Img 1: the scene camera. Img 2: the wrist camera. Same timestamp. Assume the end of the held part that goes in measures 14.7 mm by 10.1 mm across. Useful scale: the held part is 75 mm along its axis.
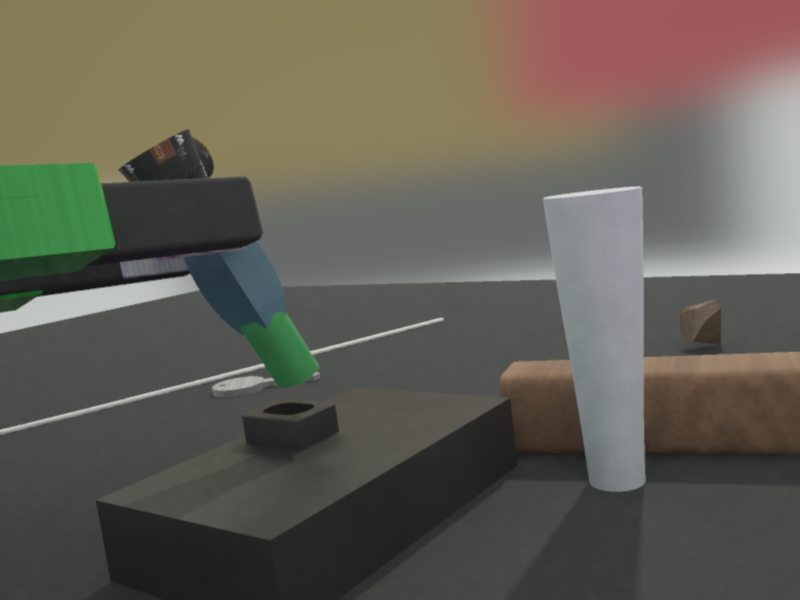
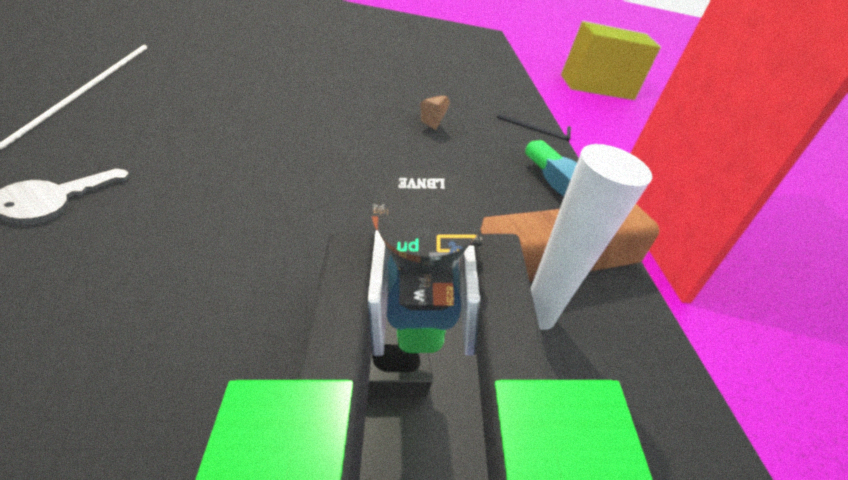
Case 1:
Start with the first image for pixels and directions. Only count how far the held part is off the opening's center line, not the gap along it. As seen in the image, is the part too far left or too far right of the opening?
Too far right

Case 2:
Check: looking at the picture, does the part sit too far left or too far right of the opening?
Too far right

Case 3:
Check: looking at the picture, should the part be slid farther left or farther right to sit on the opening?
Farther left

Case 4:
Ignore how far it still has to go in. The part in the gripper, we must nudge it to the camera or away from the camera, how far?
Away from the camera, 4.1 mm.

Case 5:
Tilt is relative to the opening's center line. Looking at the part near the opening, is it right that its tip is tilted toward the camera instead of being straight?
No

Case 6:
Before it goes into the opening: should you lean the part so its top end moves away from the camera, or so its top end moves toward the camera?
away

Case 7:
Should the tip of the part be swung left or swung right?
It should be swung left.

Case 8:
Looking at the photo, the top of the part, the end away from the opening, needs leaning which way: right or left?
right

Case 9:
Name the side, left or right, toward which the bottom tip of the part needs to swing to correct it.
left
